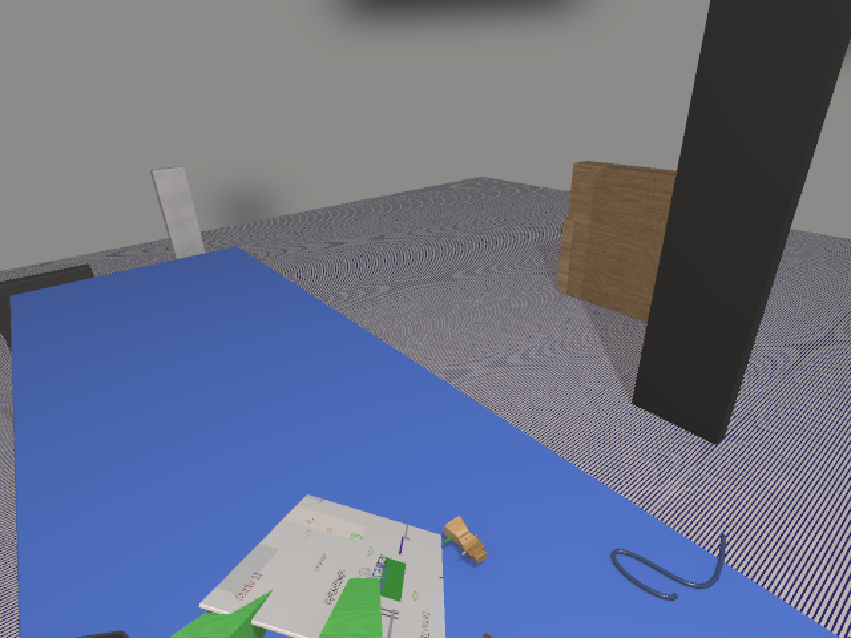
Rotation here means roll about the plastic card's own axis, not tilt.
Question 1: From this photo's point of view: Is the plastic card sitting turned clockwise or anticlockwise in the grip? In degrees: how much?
18° clockwise

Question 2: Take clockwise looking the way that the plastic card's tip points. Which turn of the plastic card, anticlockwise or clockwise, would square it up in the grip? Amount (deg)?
18° anticlockwise

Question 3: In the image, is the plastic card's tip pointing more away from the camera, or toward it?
Away
